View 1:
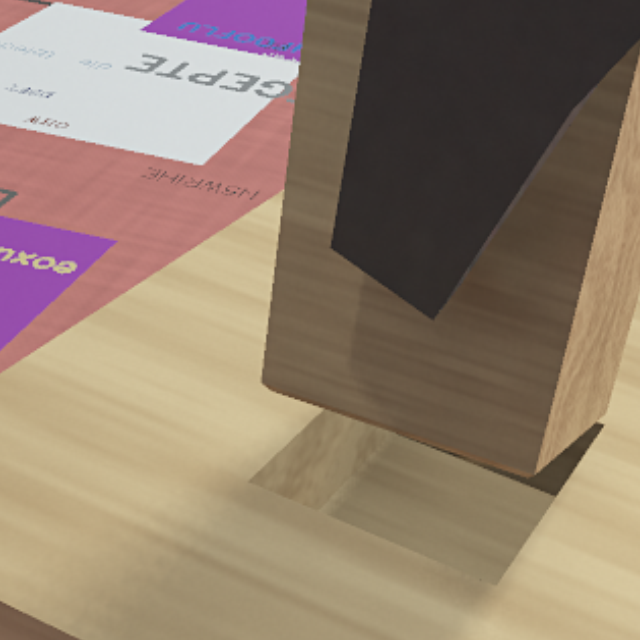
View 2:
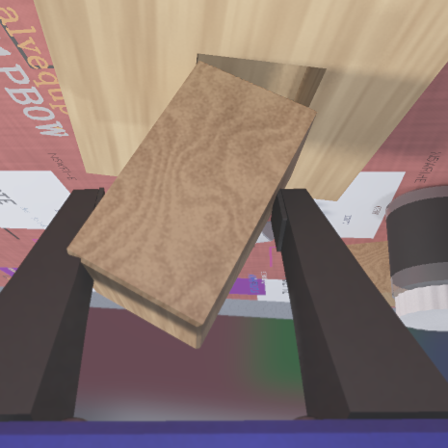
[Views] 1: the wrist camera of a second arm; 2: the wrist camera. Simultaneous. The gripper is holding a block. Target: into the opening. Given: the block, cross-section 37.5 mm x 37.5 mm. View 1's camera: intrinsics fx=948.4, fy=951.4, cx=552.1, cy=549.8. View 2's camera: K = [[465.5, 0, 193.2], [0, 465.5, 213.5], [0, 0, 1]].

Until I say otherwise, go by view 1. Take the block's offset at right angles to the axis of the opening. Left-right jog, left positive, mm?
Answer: 2 mm
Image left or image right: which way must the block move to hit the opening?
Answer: Image left
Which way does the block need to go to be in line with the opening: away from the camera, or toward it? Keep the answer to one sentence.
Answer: It needs to go away from the camera.
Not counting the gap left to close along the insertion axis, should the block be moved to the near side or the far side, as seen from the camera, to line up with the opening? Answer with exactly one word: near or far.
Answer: far
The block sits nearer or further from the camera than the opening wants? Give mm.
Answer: Nearer, 1 mm.
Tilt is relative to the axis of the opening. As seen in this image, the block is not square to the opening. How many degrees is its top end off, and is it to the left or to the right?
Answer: 9 degrees, to the right
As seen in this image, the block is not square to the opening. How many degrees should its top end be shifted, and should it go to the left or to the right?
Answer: 9 degrees, to the left
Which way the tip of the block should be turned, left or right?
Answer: It should be turned to the right.
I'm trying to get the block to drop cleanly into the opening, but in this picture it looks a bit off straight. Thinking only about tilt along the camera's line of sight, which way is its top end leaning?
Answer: Away from the camera
